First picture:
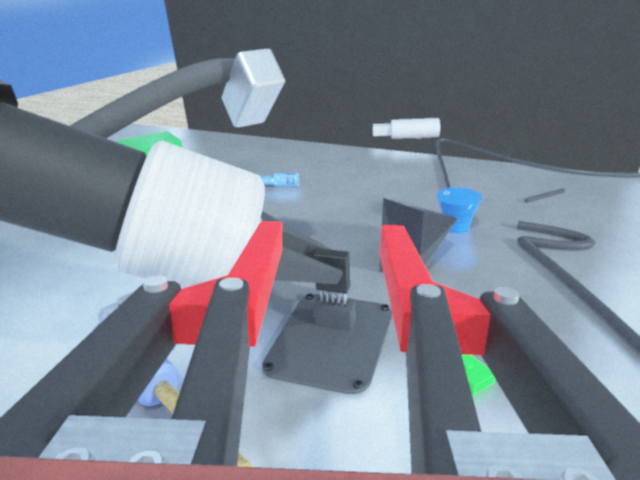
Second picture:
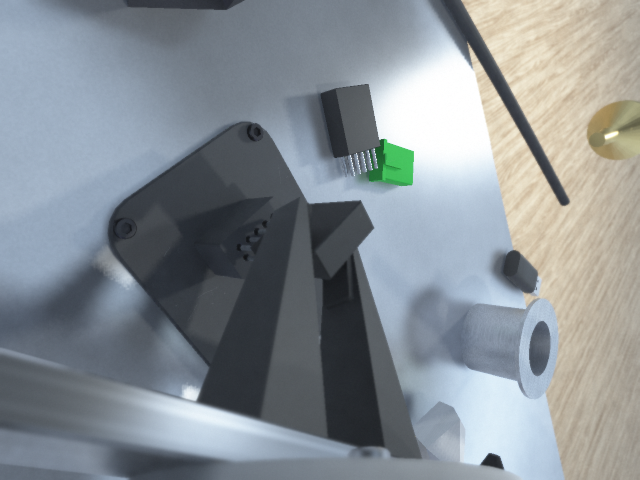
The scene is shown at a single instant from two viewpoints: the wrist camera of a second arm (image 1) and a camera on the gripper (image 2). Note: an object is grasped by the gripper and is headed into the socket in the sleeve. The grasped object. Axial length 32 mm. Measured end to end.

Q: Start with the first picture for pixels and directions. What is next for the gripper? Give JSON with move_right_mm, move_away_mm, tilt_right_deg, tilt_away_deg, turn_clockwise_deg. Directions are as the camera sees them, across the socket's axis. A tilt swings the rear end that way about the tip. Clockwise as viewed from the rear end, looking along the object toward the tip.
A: {"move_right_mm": 0.2, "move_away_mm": -0.1, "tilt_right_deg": 0, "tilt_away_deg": 0, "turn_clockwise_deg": 0}

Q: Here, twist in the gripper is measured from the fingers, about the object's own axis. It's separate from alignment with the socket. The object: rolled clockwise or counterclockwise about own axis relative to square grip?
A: Clockwise
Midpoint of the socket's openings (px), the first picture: [334, 302]
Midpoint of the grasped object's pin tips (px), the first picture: [333, 299]
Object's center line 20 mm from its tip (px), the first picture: [332, 271]
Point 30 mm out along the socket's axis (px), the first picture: [331, 258]
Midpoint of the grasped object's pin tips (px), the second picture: [263, 236]
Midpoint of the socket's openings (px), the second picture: [260, 236]
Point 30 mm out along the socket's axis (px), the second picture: [336, 238]
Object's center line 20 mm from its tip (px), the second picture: [311, 237]
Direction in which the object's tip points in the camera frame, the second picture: [-0.68, -0.02, 0.74]
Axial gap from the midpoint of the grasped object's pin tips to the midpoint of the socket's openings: 1.8 mm
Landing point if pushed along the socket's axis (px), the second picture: [259, 236]
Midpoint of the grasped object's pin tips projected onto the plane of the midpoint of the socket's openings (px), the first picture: [333, 302]
